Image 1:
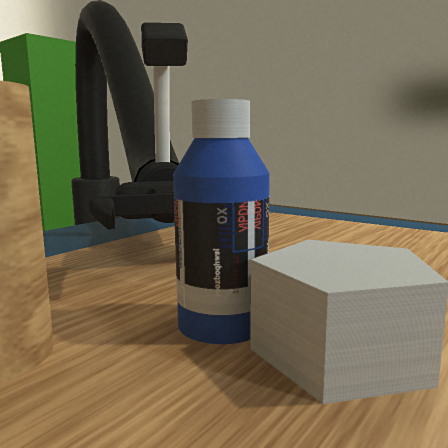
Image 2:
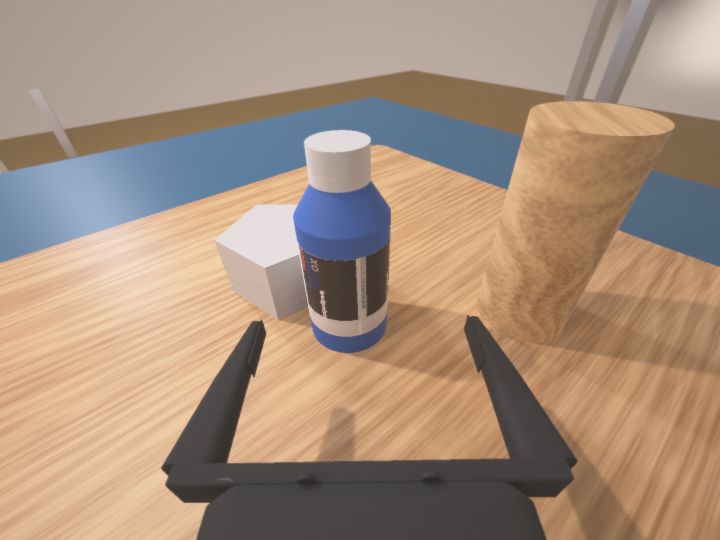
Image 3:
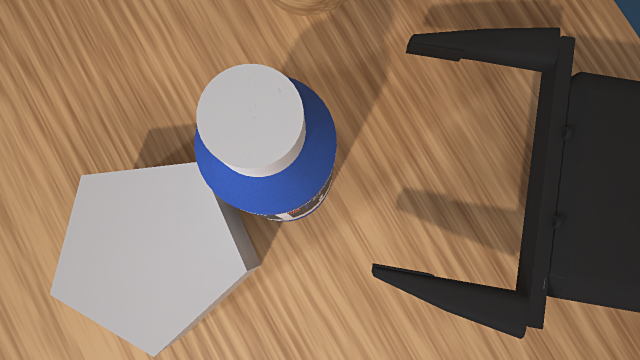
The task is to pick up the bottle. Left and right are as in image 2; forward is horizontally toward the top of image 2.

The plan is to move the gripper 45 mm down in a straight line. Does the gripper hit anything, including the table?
Yes.
